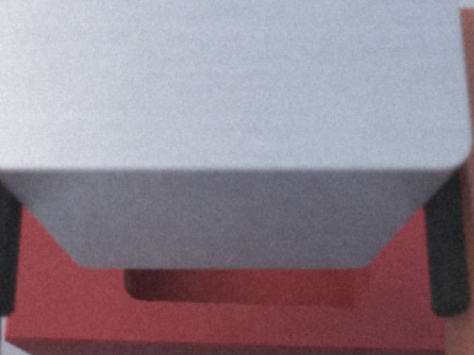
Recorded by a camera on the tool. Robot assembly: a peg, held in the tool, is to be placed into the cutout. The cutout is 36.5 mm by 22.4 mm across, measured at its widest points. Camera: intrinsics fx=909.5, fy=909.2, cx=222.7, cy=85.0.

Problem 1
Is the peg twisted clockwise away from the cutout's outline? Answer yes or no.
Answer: No
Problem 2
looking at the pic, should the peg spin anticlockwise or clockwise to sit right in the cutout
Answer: clockwise
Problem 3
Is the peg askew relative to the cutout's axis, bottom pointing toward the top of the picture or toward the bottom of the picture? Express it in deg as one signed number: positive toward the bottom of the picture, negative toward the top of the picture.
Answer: -1
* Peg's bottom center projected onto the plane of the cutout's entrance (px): (215, 234)
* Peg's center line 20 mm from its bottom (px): (223, 127)
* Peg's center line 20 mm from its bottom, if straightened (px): (230, 124)
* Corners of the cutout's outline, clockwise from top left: (131, 152), (367, 160), (372, 308), (122, 300)
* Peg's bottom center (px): (223, 179)
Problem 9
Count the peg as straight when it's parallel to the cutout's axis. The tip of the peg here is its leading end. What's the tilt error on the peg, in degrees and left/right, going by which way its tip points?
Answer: 2° right
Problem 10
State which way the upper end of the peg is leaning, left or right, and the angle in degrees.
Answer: Left, 2 degrees
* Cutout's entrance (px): (248, 228)
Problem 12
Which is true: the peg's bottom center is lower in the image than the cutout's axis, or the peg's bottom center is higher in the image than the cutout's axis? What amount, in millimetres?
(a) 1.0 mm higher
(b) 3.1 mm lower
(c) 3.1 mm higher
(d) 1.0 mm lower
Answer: d
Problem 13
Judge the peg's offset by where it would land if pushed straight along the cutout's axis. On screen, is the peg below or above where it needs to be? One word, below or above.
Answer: below
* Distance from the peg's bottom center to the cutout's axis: 5.1 mm
